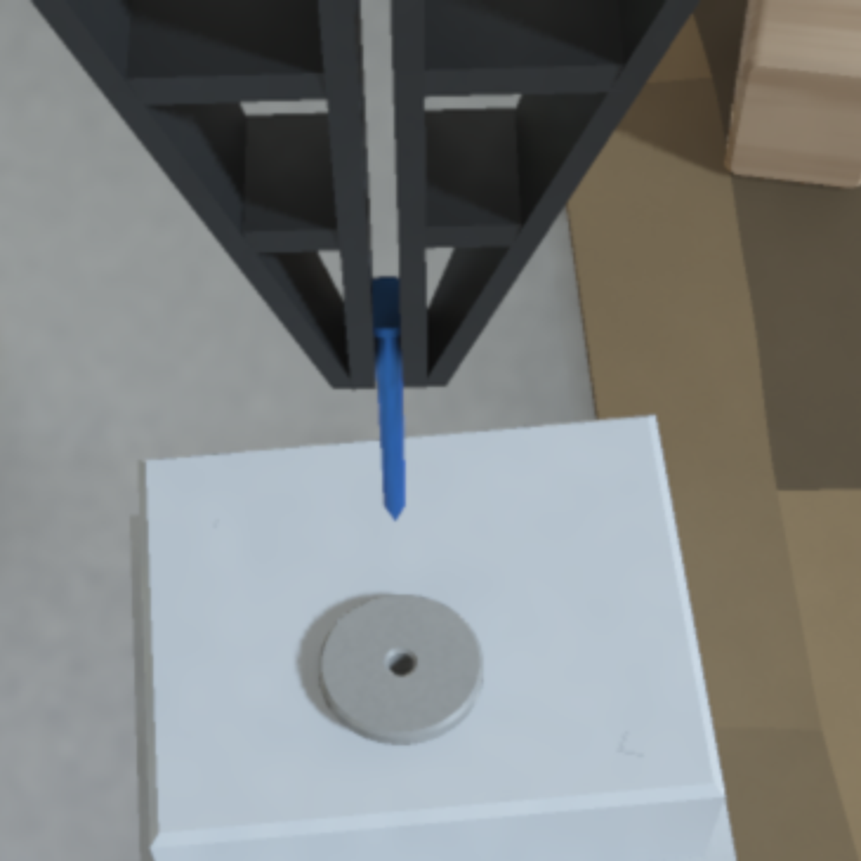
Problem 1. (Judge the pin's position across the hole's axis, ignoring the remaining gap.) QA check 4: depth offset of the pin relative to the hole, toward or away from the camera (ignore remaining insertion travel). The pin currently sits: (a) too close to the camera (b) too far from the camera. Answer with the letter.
b

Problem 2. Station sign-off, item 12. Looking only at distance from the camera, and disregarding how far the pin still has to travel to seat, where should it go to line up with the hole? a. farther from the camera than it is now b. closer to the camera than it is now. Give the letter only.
b

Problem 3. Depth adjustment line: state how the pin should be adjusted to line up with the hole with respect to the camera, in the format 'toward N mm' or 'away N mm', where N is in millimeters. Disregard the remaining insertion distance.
toward 2 mm

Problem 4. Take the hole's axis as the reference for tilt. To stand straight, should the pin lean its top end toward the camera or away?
away

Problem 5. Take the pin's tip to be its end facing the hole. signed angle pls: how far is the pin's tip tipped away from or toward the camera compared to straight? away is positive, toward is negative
+7°
